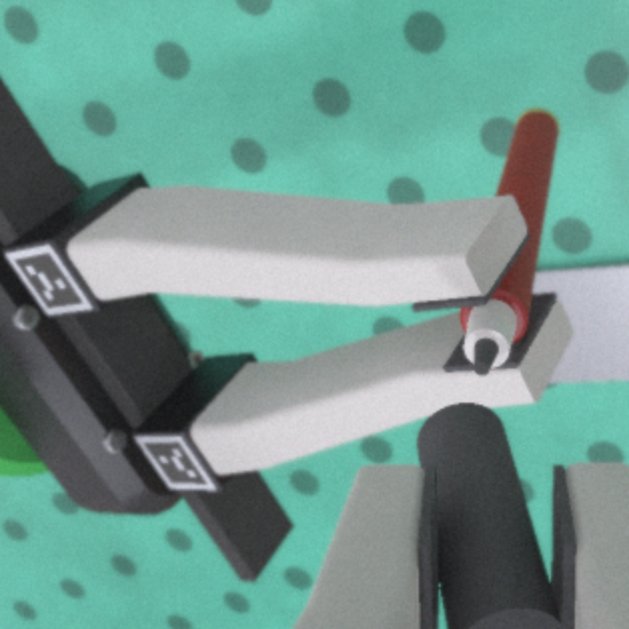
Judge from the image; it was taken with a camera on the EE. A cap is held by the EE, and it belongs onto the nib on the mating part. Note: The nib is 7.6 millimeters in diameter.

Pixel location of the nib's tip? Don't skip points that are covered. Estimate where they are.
[481, 369]
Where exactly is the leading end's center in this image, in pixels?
[460, 437]
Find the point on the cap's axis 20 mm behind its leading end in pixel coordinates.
[487, 552]
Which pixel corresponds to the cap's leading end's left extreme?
[417, 435]
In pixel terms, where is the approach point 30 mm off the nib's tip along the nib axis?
[447, 514]
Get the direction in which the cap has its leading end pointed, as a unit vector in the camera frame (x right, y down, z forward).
[-0.17, -0.42, 0.89]
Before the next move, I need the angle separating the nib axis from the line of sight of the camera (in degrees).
34
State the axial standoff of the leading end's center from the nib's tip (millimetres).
12.8
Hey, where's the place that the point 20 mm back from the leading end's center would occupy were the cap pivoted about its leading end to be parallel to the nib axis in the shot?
[434, 547]
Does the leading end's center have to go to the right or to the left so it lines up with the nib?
Right
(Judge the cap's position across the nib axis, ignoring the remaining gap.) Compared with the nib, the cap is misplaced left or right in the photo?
Left
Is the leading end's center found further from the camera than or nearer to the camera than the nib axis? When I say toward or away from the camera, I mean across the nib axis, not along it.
Further
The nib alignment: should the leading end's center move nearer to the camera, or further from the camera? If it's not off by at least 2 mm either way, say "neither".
Nearer
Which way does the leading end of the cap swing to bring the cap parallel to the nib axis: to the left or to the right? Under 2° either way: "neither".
Right
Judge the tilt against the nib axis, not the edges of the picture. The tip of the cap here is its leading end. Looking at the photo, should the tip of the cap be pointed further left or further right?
It should be pointed further right.
